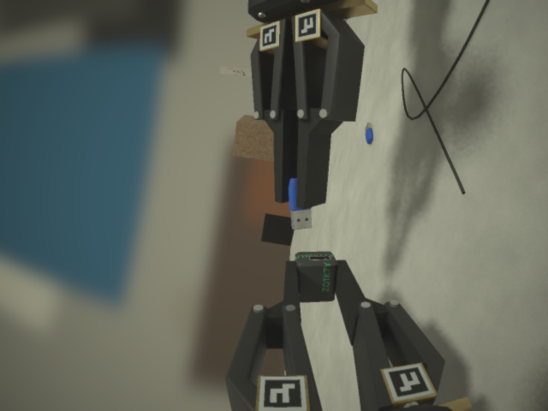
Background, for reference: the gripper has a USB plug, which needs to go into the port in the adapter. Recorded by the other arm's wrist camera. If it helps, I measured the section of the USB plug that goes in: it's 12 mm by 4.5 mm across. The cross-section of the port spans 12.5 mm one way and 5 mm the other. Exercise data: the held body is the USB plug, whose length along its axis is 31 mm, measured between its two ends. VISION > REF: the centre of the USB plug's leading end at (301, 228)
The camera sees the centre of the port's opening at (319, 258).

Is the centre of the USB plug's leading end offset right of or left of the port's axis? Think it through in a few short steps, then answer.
Leading end at (301, 228), port at (319, 258)
Gap along the axis ≈ 18.5 mm
Pushed straight in, it lands at (301, 255)
Its miss has a component of 18.6 px left
Scale that way ≈ 1.56 px/mm
Offset = 18.6 / 1.56 = 11.9 mm
Answer: Left
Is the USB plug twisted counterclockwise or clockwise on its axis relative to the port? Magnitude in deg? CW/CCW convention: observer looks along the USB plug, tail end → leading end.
13° counterclockwise
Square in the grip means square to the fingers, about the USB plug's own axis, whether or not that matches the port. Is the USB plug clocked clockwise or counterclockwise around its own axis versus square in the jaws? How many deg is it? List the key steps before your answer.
Across its leading end, its midline runs from (292, 229) to (310, 227)
Square in the fingers, that would run from (295, 230) to (308, 226)
So it's rolled about 31° clockwise
Answer: 31° clockwise
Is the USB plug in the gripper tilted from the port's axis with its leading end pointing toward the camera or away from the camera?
Toward
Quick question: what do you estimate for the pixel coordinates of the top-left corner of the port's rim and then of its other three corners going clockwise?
(309, 256), (328, 256), (330, 259), (310, 259)
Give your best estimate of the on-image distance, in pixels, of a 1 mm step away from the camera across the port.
0.6
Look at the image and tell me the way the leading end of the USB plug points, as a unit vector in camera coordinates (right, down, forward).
[0.07, 0.99, 0.09]
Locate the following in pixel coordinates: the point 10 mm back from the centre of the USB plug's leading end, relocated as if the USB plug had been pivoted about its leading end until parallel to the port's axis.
(302, 212)
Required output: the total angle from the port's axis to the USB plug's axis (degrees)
9
